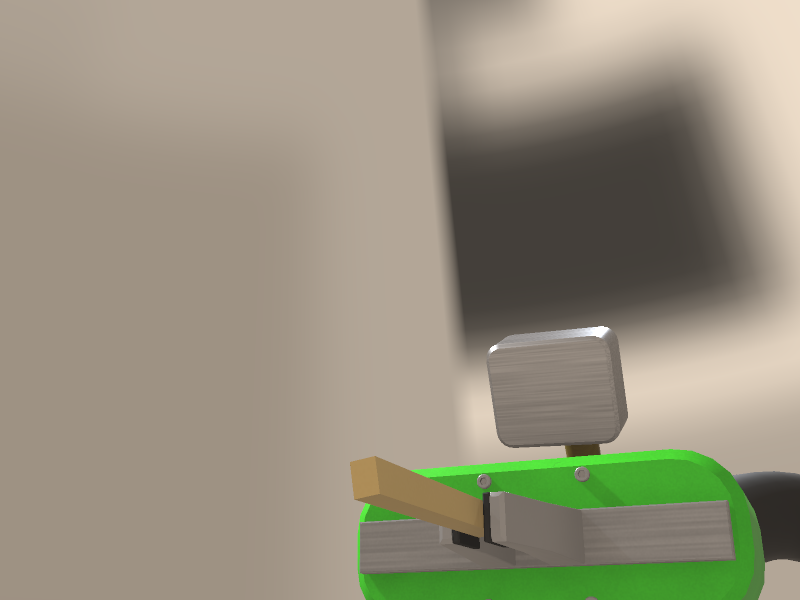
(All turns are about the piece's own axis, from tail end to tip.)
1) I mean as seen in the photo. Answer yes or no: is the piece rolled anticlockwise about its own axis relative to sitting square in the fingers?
yes

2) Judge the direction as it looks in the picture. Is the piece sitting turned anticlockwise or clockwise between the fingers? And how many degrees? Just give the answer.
anticlockwise, 8°
